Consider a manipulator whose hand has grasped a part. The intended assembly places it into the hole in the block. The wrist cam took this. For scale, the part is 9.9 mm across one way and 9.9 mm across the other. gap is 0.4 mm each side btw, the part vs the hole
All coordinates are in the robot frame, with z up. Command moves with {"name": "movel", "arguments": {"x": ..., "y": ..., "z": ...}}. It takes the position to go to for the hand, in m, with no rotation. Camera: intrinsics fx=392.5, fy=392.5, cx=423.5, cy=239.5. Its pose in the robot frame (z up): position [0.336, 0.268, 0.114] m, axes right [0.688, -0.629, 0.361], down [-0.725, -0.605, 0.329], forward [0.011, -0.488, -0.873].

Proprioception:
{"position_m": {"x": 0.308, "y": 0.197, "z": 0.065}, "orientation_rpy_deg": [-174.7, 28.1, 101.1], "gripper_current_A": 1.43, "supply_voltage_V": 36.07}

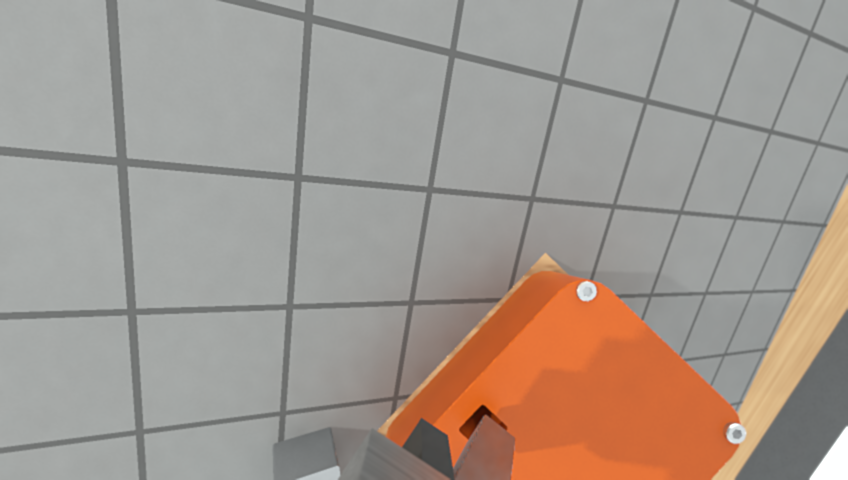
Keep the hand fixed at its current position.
{"name": "movel", "arguments": {"x": 0.308, "y": 0.197, "z": 0.065}}

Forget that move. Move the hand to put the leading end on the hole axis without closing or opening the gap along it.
{"name": "movel", "arguments": {"x": 0.307, "y": 0.197, "z": 0.065}}
